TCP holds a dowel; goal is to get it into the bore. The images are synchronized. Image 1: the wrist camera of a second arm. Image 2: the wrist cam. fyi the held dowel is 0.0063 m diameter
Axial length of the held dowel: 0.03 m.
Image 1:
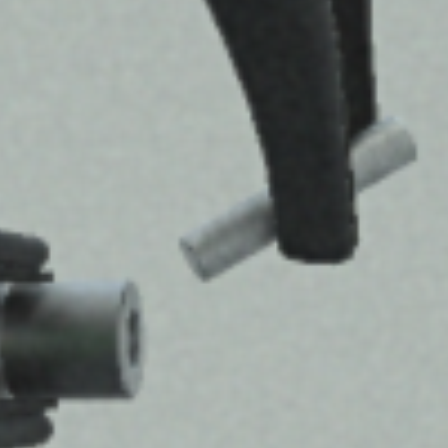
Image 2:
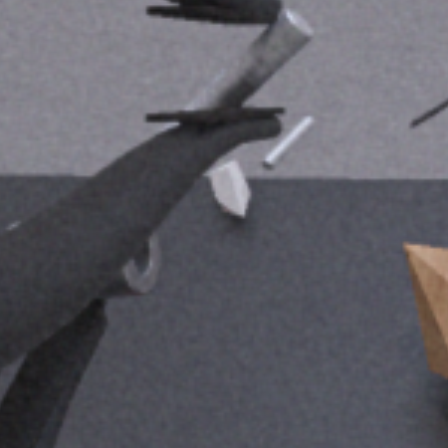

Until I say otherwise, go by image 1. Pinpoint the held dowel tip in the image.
(191, 261)
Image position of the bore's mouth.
(134, 339)
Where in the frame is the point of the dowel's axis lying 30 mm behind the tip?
(402, 138)
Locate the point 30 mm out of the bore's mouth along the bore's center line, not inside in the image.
(409, 333)
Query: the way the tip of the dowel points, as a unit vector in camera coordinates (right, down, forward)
[-0.86, 0.50, -0.13]
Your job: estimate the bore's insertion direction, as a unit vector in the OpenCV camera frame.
[-0.98, 0.02, 0.20]
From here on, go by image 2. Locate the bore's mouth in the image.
(143, 252)
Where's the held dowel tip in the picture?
(173, 145)
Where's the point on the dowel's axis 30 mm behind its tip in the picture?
(299, 23)
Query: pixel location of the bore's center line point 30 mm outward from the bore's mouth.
(321, 235)
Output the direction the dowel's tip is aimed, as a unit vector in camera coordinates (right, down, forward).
[-0.71, 0.68, 0.19]
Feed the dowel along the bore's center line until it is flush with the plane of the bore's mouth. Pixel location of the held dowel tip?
(151, 148)
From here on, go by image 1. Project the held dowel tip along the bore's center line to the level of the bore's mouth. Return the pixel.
(157, 262)
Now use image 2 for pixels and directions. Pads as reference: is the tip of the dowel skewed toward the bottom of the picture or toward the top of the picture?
Down
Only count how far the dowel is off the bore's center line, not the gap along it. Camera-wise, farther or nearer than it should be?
Farther
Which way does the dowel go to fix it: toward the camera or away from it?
Toward the camera, 6.2 mm.
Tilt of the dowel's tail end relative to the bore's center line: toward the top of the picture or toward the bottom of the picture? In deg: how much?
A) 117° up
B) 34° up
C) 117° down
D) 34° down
B
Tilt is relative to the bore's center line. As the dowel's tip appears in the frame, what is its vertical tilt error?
Tip tilted down
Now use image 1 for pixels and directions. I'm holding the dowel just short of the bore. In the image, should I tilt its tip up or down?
Up
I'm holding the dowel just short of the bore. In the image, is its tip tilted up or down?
Down
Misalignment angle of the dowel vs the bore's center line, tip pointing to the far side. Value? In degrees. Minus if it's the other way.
-21
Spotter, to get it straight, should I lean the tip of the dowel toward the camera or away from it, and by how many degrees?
Away from the camera, 21°
